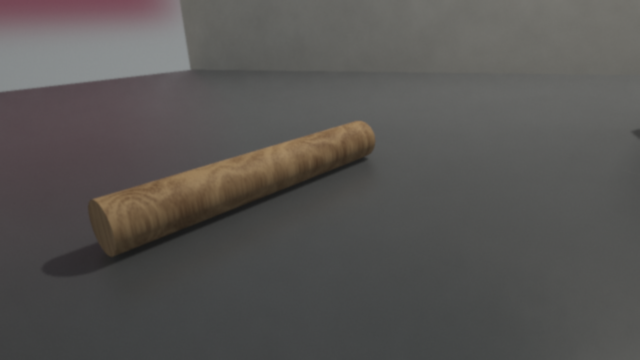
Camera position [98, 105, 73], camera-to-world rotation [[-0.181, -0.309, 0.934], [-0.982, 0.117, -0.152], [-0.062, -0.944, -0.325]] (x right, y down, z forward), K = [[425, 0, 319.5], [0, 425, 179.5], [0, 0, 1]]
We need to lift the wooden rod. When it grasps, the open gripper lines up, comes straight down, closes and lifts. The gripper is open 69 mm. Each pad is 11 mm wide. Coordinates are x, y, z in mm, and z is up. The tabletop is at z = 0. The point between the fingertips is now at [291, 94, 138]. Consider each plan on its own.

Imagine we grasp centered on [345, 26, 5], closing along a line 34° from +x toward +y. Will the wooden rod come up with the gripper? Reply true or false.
false

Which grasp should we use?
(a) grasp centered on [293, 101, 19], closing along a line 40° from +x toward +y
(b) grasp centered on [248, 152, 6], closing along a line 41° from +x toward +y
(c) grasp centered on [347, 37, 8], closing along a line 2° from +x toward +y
(b)

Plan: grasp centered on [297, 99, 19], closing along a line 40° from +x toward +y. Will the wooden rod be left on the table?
Yes
